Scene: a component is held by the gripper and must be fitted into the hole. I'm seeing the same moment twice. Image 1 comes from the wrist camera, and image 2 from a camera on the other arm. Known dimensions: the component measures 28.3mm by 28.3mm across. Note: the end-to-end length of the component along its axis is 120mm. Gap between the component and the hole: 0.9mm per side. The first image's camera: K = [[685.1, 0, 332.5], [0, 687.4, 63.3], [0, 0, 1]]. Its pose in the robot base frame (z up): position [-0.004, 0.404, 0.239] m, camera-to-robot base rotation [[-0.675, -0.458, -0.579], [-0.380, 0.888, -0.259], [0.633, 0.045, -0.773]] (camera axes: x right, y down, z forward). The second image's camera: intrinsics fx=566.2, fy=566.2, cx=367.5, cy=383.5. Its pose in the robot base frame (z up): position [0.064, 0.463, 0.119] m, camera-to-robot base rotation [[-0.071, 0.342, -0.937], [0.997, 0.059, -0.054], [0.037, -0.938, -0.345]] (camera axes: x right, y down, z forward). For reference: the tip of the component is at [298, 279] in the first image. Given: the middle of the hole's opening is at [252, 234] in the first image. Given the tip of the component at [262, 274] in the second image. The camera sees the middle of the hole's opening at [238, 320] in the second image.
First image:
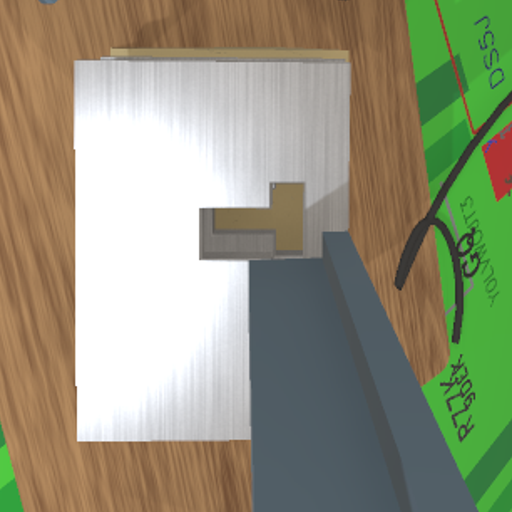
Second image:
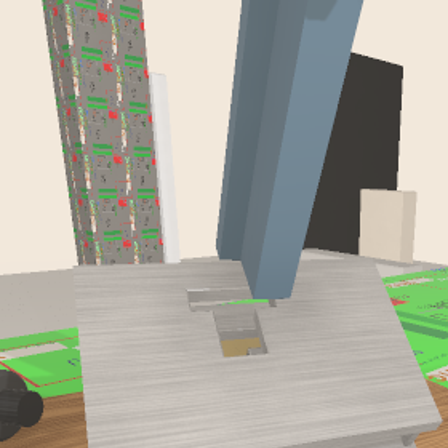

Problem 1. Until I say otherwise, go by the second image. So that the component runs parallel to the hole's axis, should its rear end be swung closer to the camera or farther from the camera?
closer
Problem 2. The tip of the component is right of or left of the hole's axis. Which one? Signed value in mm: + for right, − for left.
6
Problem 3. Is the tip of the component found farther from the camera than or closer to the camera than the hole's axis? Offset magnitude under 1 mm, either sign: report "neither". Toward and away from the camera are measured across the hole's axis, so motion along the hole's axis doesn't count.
farther
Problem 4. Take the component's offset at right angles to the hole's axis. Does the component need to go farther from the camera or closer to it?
Closer to the camera, by 17 mm.
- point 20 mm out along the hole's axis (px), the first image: [246, 256]
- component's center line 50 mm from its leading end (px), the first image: [316, 371]
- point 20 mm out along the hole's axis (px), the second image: [244, 281]
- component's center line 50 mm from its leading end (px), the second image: [286, 146]
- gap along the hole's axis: 8 mm
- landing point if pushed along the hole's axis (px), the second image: [259, 289]
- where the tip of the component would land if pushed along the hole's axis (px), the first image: [298, 269]
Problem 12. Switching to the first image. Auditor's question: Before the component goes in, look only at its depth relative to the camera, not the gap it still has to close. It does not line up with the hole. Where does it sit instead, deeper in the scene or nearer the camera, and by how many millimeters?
Deeper in the scene, 9 mm
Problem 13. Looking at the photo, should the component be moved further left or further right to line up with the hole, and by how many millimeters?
Further left, 15 mm
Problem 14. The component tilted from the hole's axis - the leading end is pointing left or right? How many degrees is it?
left, 6°
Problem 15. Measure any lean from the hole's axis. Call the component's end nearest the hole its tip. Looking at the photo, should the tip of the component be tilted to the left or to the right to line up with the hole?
To the right.
